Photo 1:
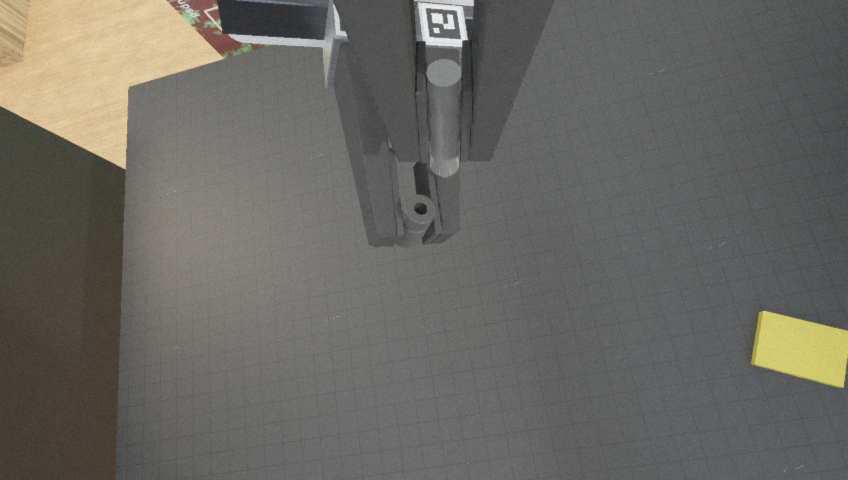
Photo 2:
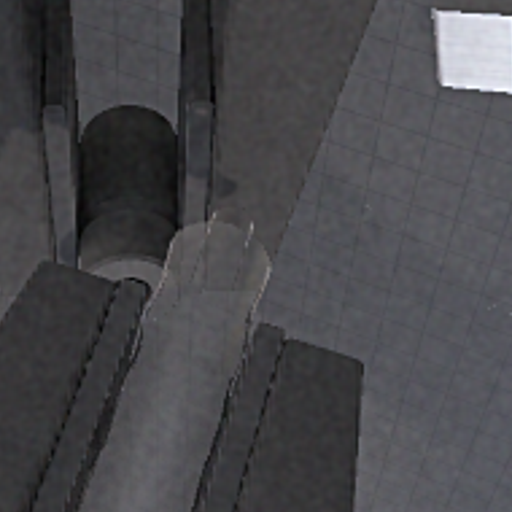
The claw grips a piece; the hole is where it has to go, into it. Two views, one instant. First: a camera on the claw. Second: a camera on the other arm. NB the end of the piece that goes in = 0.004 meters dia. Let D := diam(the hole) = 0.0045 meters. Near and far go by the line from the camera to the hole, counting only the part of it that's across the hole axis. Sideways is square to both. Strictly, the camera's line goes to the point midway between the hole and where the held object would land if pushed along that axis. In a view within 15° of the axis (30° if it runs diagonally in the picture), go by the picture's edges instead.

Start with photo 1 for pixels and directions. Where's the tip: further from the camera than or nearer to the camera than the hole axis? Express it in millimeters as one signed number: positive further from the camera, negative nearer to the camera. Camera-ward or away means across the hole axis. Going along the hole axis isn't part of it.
+15.4

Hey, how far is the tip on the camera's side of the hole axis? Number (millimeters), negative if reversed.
-15.4

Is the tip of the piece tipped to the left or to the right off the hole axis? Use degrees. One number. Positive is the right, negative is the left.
+15

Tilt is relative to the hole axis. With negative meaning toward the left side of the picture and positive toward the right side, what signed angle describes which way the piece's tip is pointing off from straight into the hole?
+15°

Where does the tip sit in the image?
(444, 173)

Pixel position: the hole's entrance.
(420, 208)

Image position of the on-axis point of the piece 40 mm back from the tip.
(444, 92)

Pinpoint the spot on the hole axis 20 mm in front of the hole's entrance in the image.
(437, 177)

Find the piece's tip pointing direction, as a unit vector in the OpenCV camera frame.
[0.04, 0.40, 0.91]

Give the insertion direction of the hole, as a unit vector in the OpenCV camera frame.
[-0.24, 0.39, 0.89]

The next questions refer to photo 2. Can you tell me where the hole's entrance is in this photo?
(130, 293)

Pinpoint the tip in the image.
(232, 221)

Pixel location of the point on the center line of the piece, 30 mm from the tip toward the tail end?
(149, 466)

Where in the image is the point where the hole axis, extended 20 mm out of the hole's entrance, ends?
(132, 453)

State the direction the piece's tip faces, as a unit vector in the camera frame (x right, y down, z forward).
[0.30, -0.79, 0.54]

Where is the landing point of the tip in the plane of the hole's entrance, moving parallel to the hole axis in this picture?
(231, 206)

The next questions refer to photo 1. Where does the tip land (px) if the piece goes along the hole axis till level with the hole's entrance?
(443, 175)
